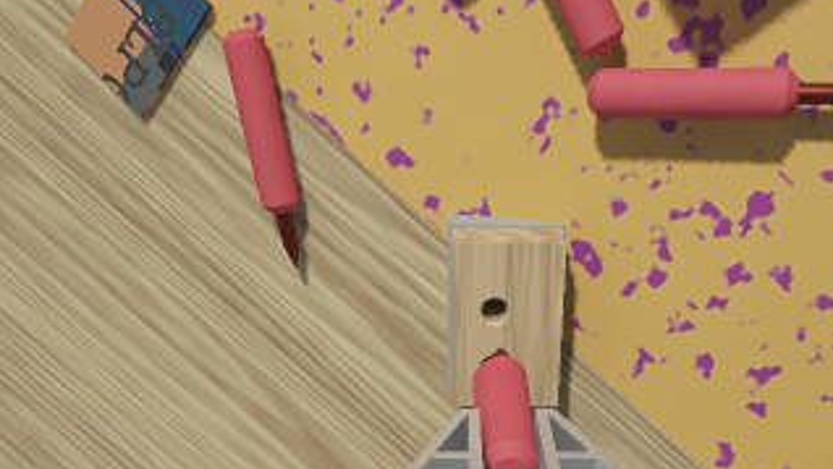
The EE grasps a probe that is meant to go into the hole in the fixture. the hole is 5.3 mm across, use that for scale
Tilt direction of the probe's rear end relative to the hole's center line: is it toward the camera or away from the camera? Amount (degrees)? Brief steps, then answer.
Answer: If it were straight, the probe would be seen about 21° from end-on
It's seen about 21° from end-on
Its rear end leans 21 - 21 = 0°
Final answer: 0 degrees
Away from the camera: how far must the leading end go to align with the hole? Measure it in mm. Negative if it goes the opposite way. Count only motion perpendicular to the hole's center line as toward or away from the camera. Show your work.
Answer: Leading end at [500, 348], hole at [494, 311]
Gap along the axis ≈ 13.9 mm
Pushed straight in, it lands at [497, 324]
Its miss has a component of 12.9 px away from the camera
Scale that way ≈ 4.56 px/mm
Offset = 12.9 / 4.56 = 2.8 mm
Final answer: -2.8
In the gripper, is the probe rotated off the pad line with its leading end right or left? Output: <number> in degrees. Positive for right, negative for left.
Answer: 1
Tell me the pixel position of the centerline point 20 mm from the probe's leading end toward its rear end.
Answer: [503, 389]
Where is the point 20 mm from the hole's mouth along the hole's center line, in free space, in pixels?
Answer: [498, 346]
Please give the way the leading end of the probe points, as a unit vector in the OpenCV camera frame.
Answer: [0.01, -0.48, 0.88]
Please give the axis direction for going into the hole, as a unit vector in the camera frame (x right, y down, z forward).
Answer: [0.00, -0.48, 0.88]
